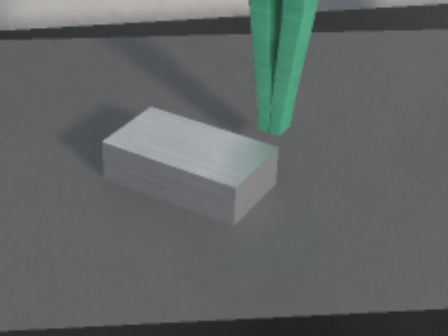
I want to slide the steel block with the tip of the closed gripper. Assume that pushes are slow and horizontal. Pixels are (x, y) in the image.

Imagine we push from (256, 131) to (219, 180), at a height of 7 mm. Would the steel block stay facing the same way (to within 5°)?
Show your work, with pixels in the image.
In the image, it goes mostly down.
The center of mass is at (189, 163). Projected to the push's height, it's at (189, 169).
The push's line passes right of the center of mass.
Pushing down, right of the center of mass, turns it clockwise.
Answer: No.
